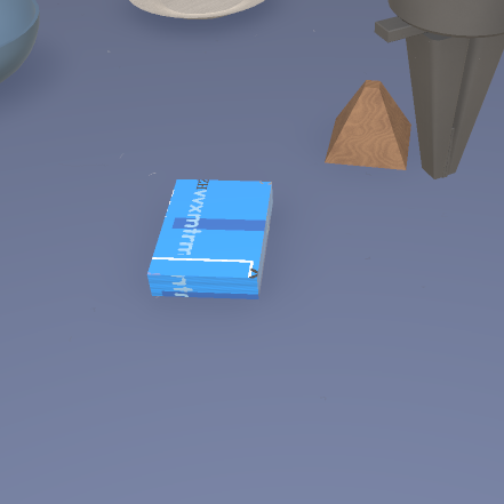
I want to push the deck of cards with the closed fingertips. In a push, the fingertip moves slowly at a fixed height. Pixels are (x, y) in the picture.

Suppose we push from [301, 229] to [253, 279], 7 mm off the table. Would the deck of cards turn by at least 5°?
Yes.
